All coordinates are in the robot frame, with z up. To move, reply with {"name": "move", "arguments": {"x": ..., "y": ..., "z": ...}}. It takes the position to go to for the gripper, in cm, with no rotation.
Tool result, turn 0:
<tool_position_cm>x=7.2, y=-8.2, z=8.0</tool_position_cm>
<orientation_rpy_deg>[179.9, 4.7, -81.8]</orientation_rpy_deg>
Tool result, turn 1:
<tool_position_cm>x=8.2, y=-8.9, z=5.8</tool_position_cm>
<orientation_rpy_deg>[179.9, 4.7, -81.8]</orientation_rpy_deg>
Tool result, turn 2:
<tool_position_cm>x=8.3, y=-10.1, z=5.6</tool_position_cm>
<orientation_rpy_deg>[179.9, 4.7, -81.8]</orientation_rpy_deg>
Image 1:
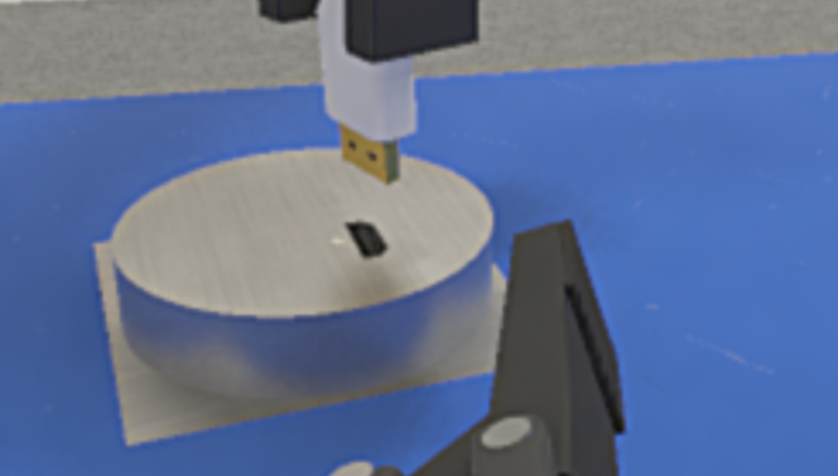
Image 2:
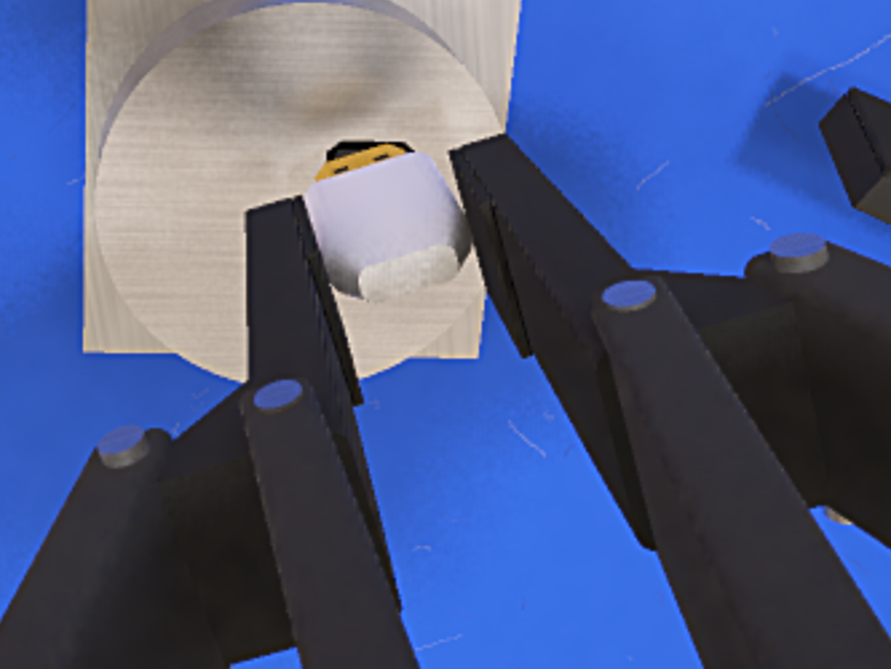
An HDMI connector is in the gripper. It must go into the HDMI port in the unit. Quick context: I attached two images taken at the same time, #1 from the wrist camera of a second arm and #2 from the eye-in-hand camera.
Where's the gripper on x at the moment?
8.3

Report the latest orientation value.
[179.9, 4.7, -81.8]

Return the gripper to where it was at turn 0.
{"name": "move", "arguments": {"x": 7.2, "y": -8.2, "z": 8.0}}

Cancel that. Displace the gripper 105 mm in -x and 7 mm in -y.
{"name": "move", "arguments": {"x": -2.2, "y": -10.8, "z": 5.6}}
